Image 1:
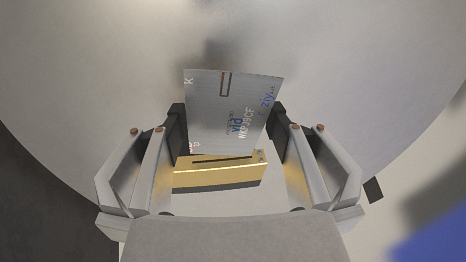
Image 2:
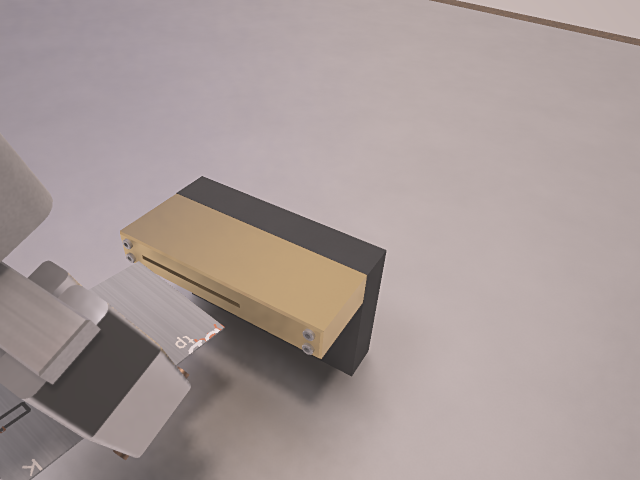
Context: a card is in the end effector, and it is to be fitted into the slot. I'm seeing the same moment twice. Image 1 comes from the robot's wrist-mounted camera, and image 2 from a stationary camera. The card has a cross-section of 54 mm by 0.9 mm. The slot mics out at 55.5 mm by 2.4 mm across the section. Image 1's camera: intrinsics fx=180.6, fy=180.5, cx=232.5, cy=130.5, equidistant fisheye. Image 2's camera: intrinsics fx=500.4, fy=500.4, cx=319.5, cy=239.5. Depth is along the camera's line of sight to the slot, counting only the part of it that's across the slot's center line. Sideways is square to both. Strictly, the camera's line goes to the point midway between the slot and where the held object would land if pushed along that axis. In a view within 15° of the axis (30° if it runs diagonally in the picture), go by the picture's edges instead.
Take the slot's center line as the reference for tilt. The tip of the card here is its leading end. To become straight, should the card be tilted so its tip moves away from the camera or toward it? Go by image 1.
It should be tilted so its tip moves toward the camera.
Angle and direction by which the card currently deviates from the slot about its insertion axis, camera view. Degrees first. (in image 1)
5° clockwise
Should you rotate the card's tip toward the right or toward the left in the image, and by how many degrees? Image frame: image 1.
Toward the right, 7°
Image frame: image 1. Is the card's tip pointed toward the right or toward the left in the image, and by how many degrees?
Toward the left, 7°
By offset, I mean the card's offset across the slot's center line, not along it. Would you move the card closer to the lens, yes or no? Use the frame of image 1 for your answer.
Yes
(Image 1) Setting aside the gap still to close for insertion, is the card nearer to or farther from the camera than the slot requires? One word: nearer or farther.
farther
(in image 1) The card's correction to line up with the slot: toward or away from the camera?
Toward
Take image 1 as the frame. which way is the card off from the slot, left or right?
left
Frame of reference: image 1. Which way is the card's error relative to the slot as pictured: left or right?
Left
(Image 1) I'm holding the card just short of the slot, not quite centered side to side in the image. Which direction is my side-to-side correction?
Rightward.
